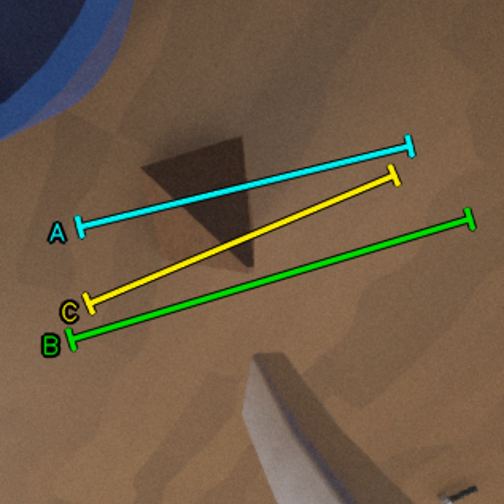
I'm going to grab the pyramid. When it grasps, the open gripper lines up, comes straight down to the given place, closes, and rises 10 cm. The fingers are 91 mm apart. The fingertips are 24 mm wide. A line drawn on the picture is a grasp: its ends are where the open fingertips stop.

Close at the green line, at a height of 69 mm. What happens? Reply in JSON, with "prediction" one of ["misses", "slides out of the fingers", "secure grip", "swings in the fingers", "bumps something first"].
{"prediction": "misses"}
